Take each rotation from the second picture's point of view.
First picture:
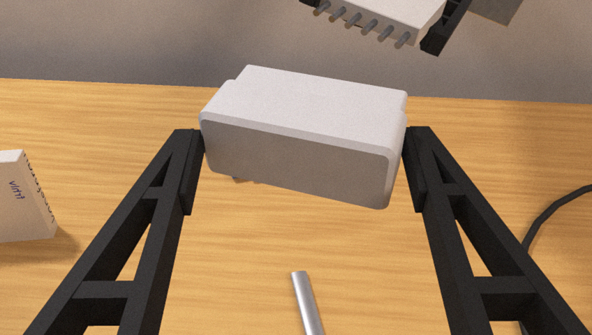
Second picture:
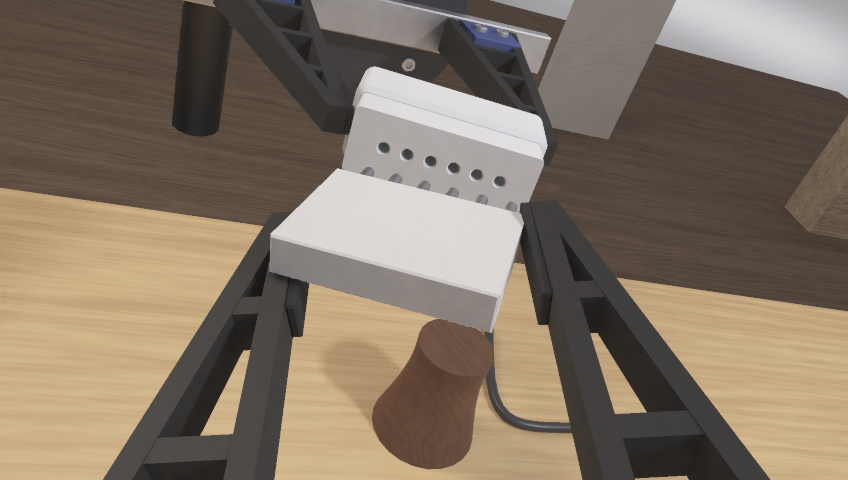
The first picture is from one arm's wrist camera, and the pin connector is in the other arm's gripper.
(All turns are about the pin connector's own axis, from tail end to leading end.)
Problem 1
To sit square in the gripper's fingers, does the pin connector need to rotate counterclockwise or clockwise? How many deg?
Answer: Counterclockwise, 10.2°

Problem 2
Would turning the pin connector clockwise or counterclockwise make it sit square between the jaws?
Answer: Counterclockwise
